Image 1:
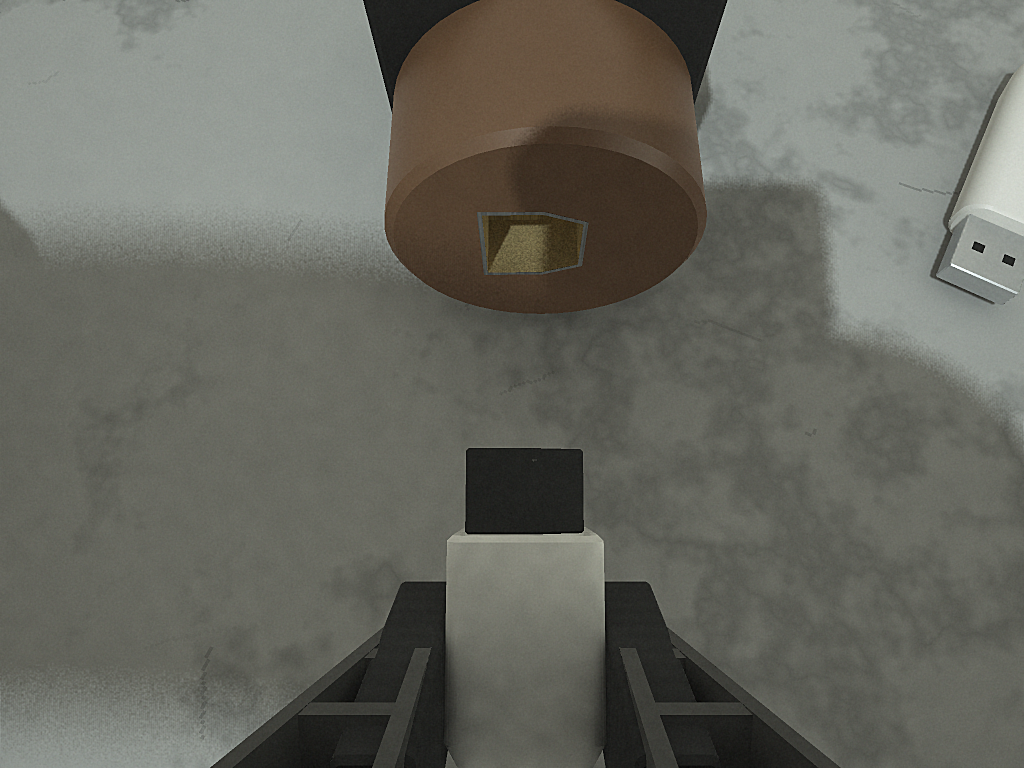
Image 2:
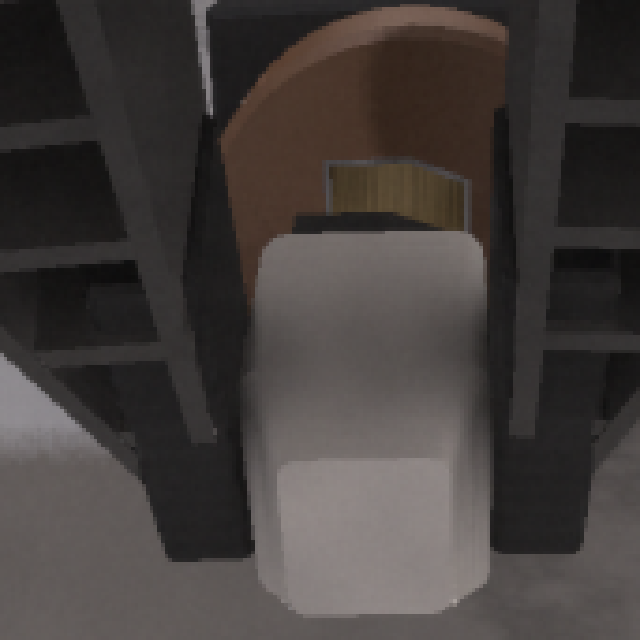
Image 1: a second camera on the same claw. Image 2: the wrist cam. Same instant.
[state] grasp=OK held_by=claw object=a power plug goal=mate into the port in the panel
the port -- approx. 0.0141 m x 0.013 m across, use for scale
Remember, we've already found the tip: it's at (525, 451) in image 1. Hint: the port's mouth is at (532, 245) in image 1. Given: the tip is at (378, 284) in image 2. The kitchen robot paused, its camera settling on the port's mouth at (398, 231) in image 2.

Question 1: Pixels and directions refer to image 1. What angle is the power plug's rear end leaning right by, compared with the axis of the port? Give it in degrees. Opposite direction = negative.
-0.5

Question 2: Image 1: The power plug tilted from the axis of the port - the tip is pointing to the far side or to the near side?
near side

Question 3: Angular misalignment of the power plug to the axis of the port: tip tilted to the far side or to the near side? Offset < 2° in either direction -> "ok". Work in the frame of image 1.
near side

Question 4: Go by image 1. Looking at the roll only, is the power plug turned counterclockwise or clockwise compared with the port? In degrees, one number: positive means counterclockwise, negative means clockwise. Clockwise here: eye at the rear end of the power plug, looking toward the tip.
0.0

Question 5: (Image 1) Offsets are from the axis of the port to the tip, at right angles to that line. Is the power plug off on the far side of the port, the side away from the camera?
No

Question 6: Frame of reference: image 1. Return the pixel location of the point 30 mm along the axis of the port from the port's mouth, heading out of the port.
(535, 461)

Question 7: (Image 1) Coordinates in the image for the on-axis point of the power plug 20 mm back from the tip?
(525, 631)

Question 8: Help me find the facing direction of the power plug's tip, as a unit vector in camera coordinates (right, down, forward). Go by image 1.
[0.00, -0.99, 0.15]

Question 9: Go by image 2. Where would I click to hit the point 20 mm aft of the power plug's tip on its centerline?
(372, 414)

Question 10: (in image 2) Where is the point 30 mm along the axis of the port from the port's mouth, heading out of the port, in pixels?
(394, 318)

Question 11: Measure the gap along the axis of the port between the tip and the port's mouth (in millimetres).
29.6 mm

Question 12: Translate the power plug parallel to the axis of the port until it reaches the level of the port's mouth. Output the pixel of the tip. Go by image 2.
(384, 203)

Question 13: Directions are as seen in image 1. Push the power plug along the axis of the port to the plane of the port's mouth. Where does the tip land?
(523, 233)

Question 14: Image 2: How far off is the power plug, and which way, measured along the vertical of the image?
2.9 mm toward the top

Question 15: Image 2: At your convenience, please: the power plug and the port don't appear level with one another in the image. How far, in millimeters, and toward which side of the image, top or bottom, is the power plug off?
Toward the top, 2.9 mm
